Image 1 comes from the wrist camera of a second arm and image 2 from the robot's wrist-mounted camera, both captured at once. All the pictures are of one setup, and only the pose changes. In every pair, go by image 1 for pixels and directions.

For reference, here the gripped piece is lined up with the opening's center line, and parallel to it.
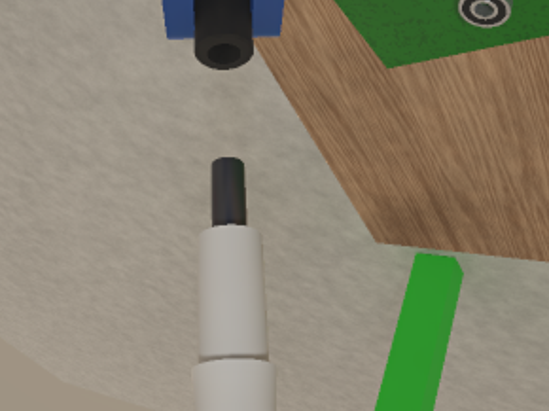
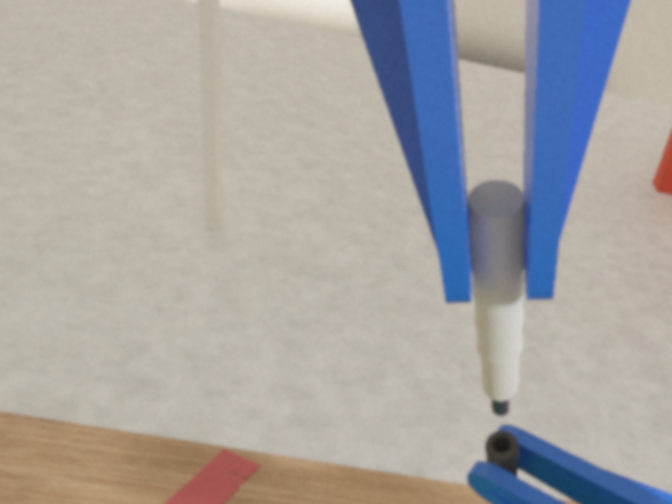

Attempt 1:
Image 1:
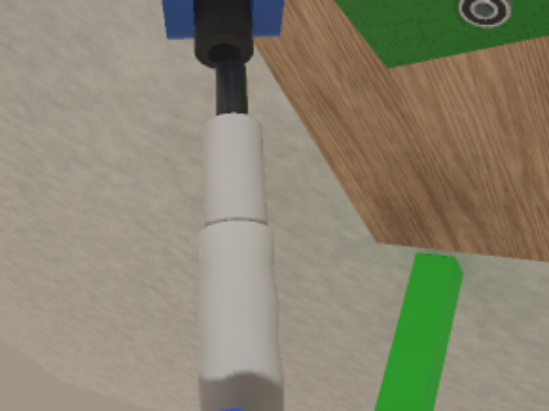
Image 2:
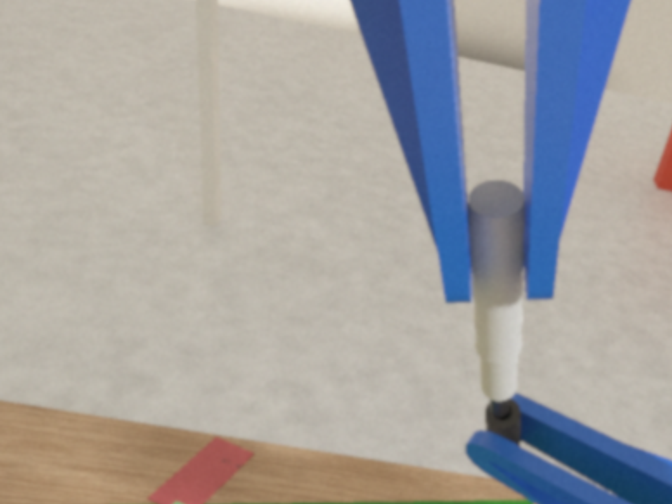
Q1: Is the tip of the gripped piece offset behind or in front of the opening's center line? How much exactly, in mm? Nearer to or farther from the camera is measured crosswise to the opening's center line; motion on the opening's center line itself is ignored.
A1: 1 mm behind

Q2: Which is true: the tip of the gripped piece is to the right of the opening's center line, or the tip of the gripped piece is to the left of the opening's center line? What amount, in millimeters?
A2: 1 mm right
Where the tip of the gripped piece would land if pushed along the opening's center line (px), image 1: (230,55)

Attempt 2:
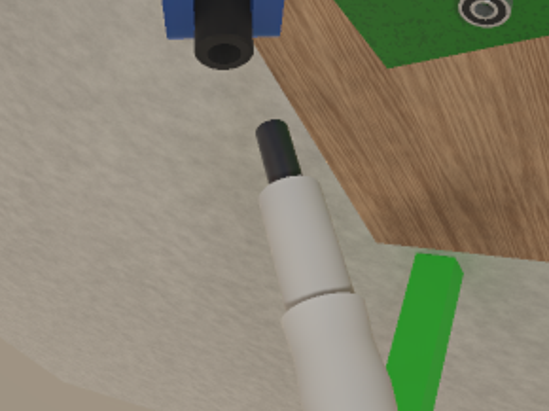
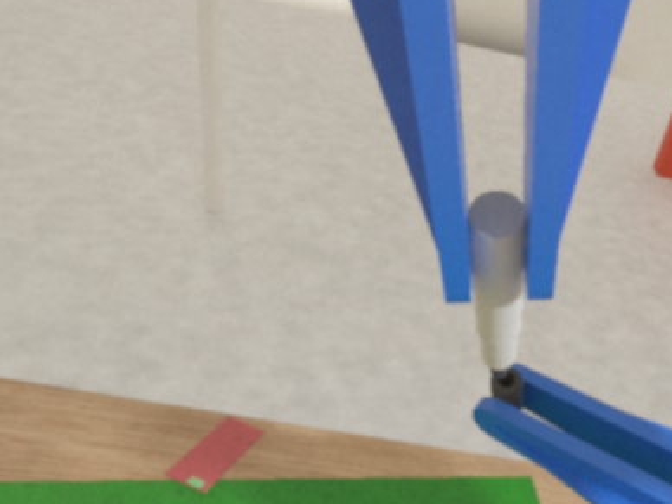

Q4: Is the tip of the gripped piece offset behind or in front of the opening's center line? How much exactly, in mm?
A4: 1 mm in front

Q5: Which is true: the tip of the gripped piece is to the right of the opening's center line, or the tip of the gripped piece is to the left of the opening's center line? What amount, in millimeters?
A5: 7 mm right
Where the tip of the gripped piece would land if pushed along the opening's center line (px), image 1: (265,46)

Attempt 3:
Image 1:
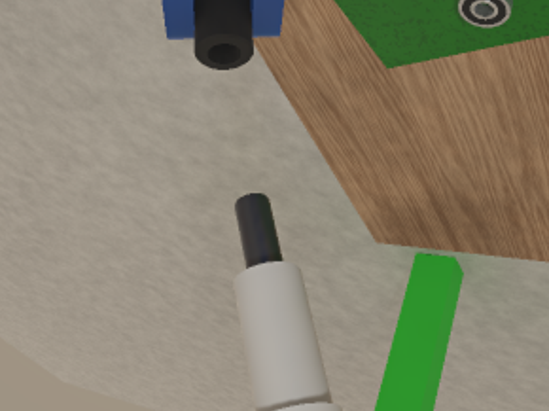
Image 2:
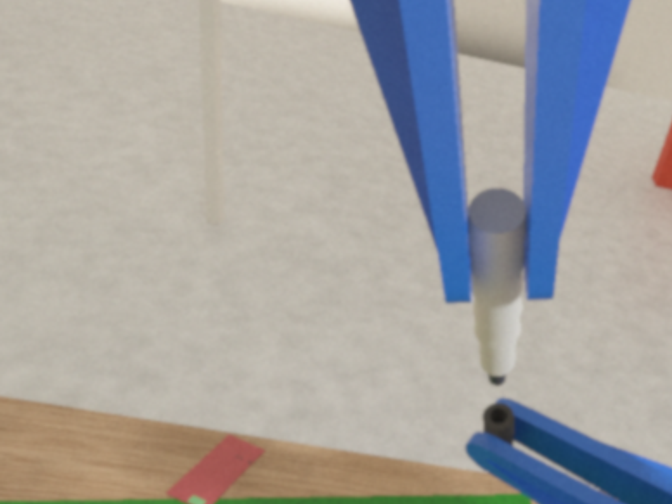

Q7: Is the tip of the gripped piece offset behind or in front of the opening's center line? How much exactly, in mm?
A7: 2 mm in front

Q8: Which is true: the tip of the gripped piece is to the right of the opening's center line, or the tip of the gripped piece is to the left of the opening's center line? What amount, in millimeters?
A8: 3 mm right
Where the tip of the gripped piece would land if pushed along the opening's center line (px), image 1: (243,45)

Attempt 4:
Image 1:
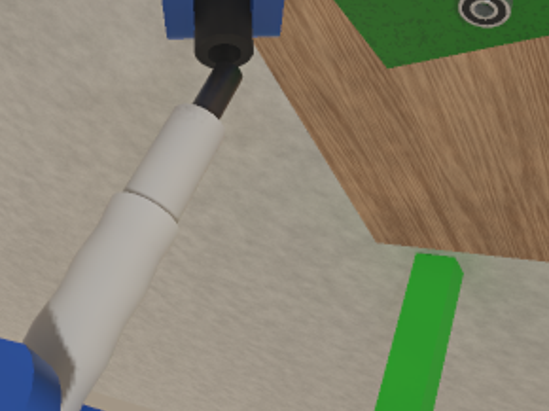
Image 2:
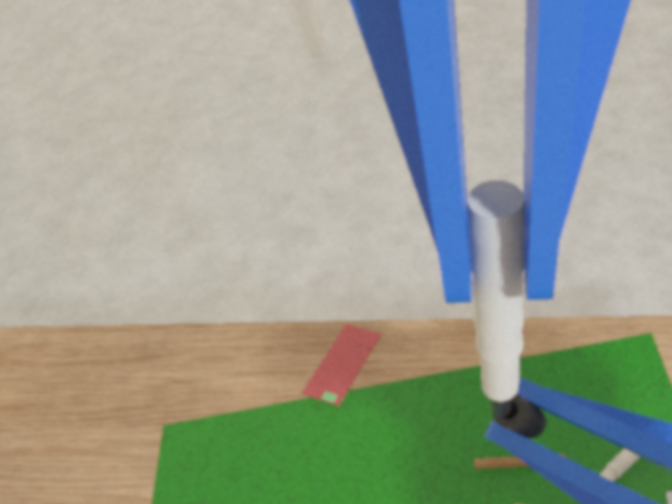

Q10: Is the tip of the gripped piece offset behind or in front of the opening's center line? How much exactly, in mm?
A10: 1 mm behind

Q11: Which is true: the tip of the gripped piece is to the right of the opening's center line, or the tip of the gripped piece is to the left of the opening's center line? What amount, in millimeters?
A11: 1 mm right
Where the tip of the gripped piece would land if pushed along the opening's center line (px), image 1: (228,57)

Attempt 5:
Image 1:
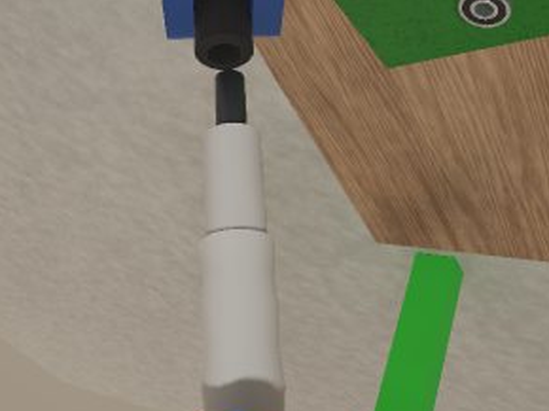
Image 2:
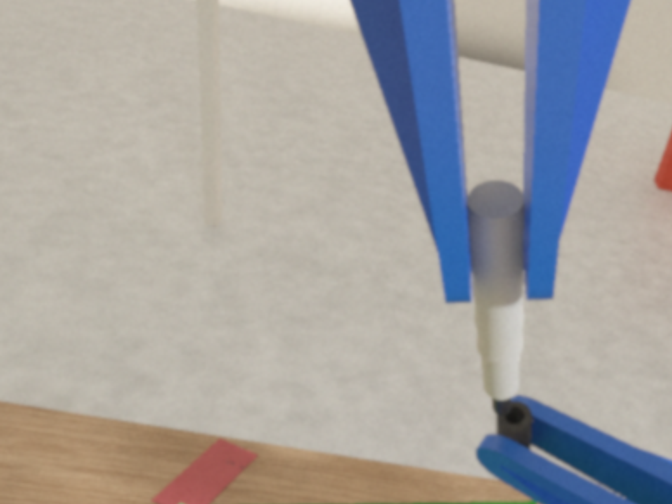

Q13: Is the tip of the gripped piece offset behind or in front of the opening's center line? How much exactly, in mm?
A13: 3 mm behind

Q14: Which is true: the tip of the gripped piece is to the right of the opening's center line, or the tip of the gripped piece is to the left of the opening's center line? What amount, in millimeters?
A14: 1 mm right
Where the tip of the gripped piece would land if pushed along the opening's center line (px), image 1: (229,66)
